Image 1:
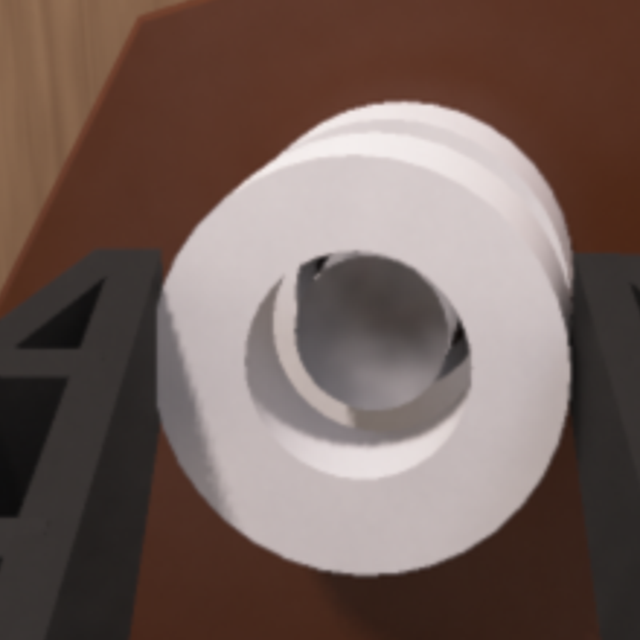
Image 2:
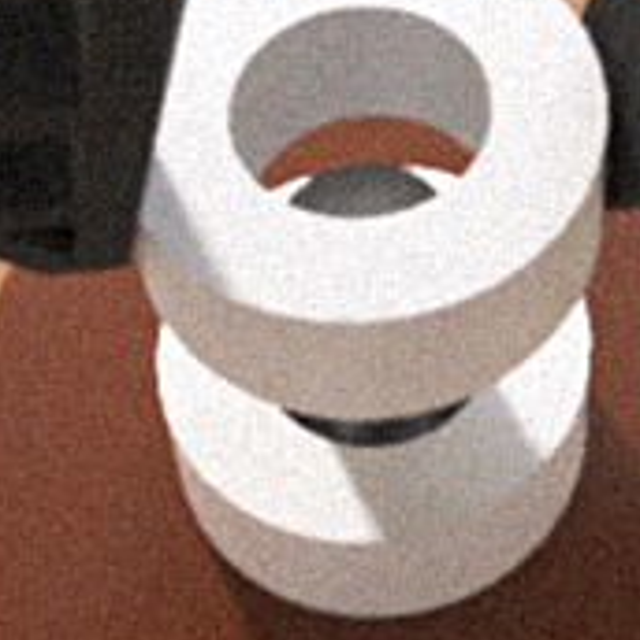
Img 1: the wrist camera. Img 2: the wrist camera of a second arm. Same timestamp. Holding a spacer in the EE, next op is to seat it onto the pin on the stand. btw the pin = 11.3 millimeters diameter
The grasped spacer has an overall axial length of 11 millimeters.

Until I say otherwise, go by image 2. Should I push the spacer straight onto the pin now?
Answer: Yes. It's lined up and straight, so guide it straight on.
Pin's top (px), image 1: [371, 333]
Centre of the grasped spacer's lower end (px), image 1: [377, 326]
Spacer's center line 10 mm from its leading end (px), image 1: [359, 360]
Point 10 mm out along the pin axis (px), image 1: [352, 367]
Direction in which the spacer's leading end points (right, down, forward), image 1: [0.15, -0.02, 0.99]
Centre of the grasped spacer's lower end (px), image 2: [370, 215]
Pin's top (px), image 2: [364, 237]
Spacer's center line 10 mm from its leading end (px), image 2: [361, 119]
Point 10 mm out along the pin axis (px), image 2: [355, 142]
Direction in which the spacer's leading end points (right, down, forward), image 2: [-0.01, 0.65, 0.76]
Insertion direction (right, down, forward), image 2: [-0.01, 0.65, 0.76]
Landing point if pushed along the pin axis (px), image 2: [371, 225]
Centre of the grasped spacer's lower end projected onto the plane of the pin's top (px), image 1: [379, 323]
